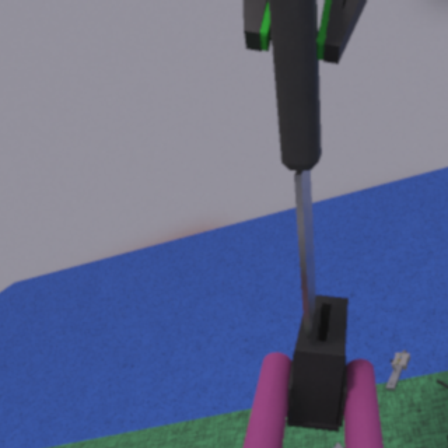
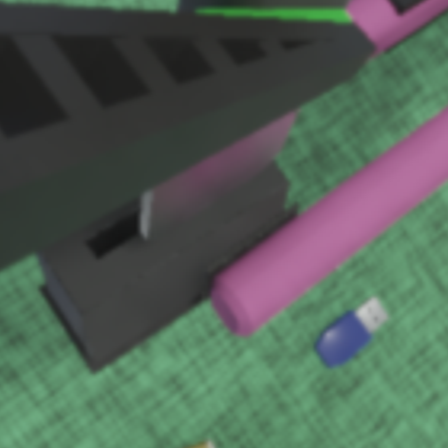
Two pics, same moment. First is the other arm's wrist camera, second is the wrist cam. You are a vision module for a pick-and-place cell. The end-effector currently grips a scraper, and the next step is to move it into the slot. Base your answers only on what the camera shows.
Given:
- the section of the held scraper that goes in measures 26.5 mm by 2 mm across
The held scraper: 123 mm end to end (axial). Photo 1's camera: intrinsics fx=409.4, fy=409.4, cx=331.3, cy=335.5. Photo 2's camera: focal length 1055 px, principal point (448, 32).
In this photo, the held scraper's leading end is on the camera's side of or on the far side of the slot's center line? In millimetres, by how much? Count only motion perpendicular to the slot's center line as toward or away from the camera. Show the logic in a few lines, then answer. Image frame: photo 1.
Photo 1: tip at (311, 322), slot at (324, 320)
Photo 2: tip at (208, 203), slot at (163, 205)
Let g be the gap along the axis, d the offset away from photo 1's camera, and s the offset to the right in photo 1
s ≈ -4.9 mm
In photo 1 it looks -1.2 mm out along the axis: 0.85 g + 0.52 d + 0.01 s = -1.2
In photo 2 it looks 7.6 mm across the axis (right is positive): -0.85 d - 0.53 s = 7.6
Solving: g = 2.2 mm, d = -5.9 mm
Answer: 5.9 mm to the camera's side
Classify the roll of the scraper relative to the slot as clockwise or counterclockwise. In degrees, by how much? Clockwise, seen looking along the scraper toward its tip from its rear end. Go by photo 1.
1° counterclockwise
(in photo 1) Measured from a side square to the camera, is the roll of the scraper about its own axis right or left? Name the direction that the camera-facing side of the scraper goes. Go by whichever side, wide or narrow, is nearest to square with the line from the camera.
left
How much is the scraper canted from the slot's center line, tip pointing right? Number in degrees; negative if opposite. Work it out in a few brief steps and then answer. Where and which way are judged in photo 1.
Tip at (311, 322)
50 mm back along its center line: (303, 182)
If it were straight, that would be at (321, 183)
The difference has a component of 17.9 px left
At about 3.28 px/mm, that's 17.9 / 3.28 = 5.5 mm
Its rear end leans asin(5.5 / 50) = 6° that way, so its tip points right
Answer: +6
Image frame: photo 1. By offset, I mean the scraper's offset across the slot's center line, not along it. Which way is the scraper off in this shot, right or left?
It's off to the left.
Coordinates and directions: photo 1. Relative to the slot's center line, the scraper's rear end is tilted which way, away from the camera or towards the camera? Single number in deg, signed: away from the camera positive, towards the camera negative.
0
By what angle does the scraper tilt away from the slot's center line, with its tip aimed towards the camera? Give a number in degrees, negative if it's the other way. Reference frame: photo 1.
0
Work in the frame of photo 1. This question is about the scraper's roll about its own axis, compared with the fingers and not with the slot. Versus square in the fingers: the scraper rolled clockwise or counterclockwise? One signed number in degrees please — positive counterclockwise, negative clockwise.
0
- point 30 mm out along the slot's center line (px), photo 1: (331, 247)
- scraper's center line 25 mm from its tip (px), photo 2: (220, 160)
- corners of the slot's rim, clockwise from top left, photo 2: (85, 241), (225, 155), (237, 172), (97, 259)
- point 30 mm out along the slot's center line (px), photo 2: (160, 135)
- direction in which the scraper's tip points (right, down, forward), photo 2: [-0.28, 0.41, 0.87]
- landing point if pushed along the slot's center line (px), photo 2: (207, 207)
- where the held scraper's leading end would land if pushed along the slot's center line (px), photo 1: (310, 327)
